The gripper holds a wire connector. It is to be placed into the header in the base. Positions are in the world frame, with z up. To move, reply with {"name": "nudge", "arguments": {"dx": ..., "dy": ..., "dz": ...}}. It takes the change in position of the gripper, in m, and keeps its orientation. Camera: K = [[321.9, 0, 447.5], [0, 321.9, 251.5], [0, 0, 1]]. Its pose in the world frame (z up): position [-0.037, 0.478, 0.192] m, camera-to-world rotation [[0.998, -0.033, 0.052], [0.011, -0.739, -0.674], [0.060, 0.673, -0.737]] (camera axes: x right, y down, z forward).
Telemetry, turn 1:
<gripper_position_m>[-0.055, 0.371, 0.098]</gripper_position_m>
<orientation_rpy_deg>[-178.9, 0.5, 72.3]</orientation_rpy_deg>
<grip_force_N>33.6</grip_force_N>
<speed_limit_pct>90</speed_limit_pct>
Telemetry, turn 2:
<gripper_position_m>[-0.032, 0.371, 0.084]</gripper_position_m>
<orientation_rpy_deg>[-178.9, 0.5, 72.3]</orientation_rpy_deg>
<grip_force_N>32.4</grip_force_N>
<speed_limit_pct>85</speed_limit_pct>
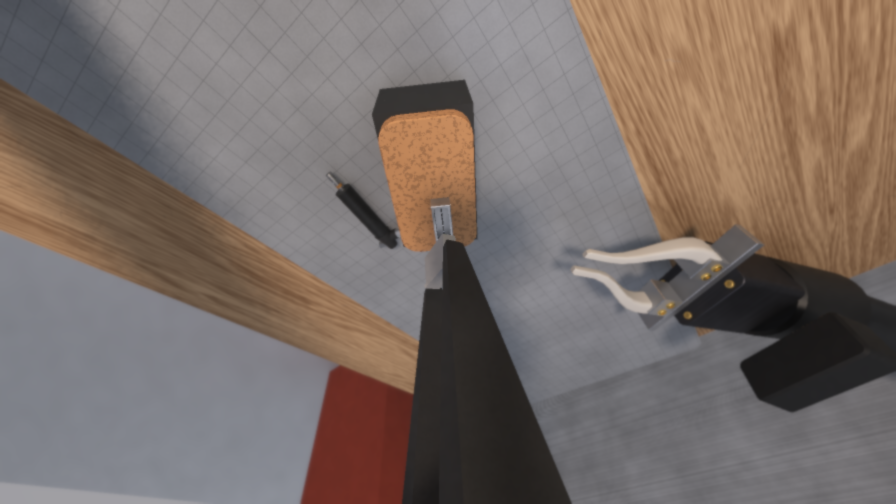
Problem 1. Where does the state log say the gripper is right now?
[-0.032, 0.371, 0.084]
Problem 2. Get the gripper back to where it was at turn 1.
{"name": "nudge", "arguments": {"dx": -0.023, "dy": 0.000, "dz": 0.014}}
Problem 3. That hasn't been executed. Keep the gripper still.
{"name": "nudge", "arguments": {"dx": 0.000, "dy": 0.000, "dz": 0.000}}
